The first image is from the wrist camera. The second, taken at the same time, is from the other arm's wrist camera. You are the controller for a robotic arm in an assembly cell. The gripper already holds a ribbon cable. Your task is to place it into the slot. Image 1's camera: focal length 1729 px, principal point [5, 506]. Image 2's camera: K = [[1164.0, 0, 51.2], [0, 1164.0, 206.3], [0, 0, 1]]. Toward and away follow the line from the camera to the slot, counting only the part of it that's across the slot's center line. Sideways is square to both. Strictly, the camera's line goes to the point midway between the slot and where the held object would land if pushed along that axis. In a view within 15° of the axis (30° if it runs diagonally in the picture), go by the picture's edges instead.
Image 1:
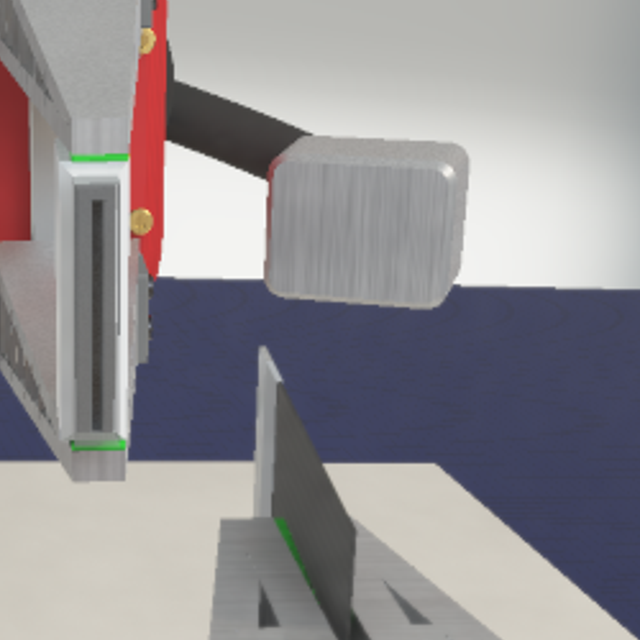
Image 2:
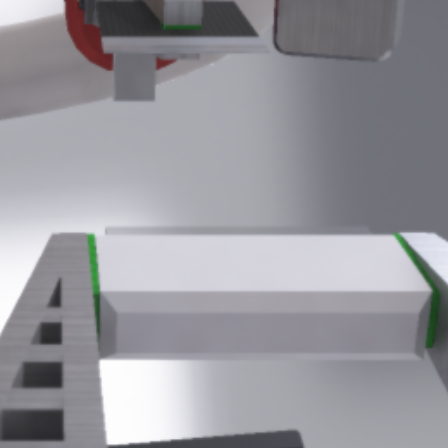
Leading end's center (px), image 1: [256, 494]
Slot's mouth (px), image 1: [97, 319]
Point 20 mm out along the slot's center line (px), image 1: [107, 370]
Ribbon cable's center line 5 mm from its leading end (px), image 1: [264, 515]
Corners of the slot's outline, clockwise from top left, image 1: [92, 202], [103, 201], [102, 431], [91, 431]
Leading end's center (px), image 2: [186, 51]
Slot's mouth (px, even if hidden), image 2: [234, 245]
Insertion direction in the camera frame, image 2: [0.00, 0.37, -0.93]
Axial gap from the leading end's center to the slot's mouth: 56.4 mm
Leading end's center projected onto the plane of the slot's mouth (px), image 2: [235, 162]
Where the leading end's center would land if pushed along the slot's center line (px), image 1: [190, 322]

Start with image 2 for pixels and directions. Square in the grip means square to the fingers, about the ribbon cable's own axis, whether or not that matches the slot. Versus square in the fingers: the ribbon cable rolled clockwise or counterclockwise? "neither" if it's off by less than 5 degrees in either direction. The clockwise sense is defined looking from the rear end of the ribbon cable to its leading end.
neither

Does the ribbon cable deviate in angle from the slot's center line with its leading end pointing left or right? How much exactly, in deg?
0 degrees

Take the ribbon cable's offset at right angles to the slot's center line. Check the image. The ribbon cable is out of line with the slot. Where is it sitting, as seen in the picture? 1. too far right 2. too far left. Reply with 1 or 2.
1

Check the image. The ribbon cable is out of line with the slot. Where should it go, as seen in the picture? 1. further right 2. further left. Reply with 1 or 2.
2

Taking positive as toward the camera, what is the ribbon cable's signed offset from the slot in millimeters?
+10.6 mm

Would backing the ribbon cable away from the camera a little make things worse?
No

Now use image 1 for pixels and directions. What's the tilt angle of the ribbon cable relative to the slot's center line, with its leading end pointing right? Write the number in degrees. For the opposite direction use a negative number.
0
